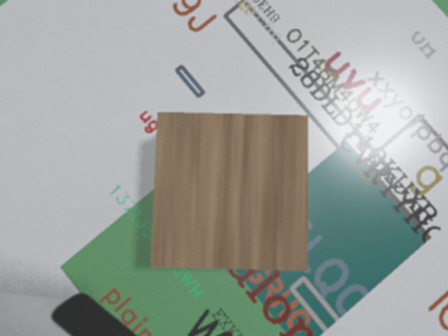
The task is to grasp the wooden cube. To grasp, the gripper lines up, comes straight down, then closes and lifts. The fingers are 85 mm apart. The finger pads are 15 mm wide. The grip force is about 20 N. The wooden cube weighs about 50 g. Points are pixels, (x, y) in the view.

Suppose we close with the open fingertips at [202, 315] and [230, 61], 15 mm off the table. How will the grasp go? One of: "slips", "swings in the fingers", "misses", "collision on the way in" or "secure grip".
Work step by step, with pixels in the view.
Way in: clear.
The fingers overlap it by 28 mm from their tips.
Width at the pads: 44 mm
Once gripped, the pads press on it head-on.
Weight: about 50 g
Center of mass: [232, 189], 5 mm horizontally from the middle of where it's gripped
The pads can hold that.
Answer: secure grip
